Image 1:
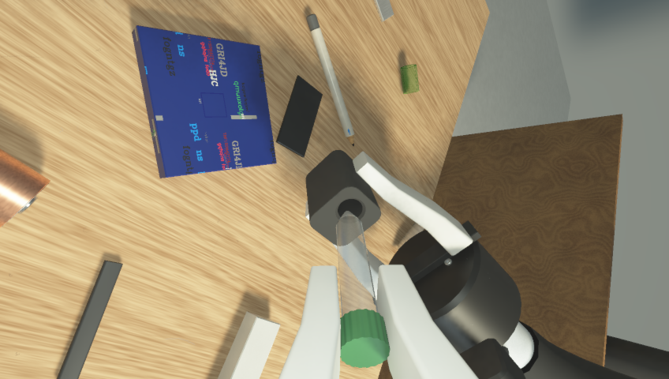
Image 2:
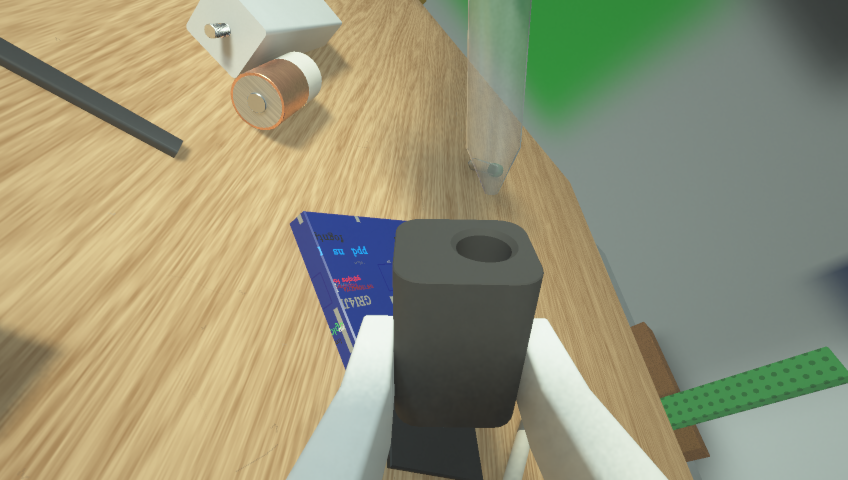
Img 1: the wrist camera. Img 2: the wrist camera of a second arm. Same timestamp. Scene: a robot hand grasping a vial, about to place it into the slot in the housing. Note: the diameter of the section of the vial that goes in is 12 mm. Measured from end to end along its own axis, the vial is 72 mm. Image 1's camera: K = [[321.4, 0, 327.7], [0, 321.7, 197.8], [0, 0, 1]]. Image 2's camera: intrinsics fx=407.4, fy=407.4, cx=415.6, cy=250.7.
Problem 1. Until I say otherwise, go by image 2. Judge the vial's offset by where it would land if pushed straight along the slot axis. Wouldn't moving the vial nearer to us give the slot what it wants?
Yes
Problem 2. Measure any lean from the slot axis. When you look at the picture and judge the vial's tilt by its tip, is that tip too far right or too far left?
The tip is too far right.
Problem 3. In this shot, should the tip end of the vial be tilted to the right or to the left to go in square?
It should be tilted to the left.
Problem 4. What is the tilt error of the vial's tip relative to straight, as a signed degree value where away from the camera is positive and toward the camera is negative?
-3°
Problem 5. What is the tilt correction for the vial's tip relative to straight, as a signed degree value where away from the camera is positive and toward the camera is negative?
+3°
